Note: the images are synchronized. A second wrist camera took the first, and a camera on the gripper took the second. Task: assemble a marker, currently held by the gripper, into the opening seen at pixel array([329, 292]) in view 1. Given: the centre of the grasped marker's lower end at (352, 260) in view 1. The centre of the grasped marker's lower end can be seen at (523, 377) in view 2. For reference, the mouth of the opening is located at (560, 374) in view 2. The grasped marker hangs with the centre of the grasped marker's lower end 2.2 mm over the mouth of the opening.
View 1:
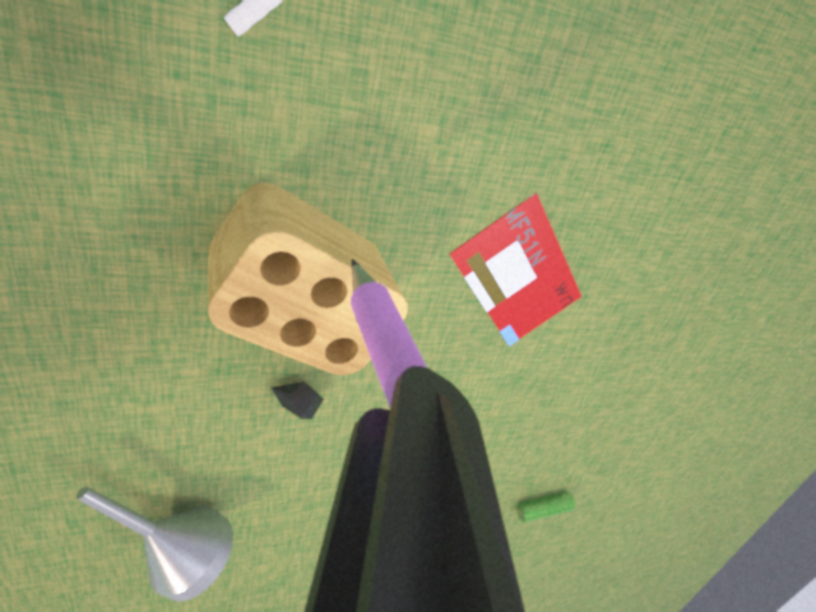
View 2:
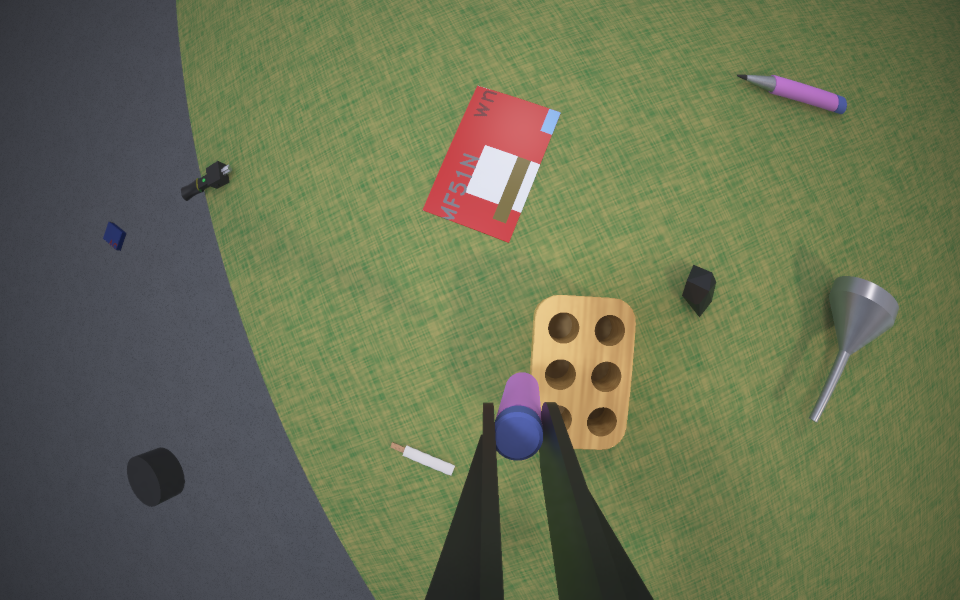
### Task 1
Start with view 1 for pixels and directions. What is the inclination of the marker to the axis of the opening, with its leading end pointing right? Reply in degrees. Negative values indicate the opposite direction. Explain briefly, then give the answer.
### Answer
Leading end at (352, 260)
50 mm back along its center line: (388, 341)
If it were straight, that would be at (389, 343)
The difference has a component of 0.6 px left
At about 3.41 px/mm, that's 0.6 / 3.41 = 0.2 mm
Its tail end leans asin(0.2 / 50) = 0° that way
Final answer: 0
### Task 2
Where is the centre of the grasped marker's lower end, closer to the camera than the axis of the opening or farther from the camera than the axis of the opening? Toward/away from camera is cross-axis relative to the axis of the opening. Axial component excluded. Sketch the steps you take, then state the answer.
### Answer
Leading end at (352, 260), opening at (329, 292)
Gap along the axis ≈ 2.2 mm
Pushed straight in, it lands at (351, 257)
Its miss has a component of 25.4 px closer to the camera
Scale that way ≈ 2.22 px/mm
Offset = 25.4 / 2.22 = 11.4 mm
Final answer: closer
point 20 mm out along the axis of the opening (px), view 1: (339, 323)
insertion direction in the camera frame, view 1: [-0.32, -0.56, 0.77]
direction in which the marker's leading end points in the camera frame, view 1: [-0.31, -0.55, 0.78]
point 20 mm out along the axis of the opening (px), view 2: (564, 382)
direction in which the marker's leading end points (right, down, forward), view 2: [0.11, 0.00, 0.99]
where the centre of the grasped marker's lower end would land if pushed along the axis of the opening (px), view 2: (523, 376)
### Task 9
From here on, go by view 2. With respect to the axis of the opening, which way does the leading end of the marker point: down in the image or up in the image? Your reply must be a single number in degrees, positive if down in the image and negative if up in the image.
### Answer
-1
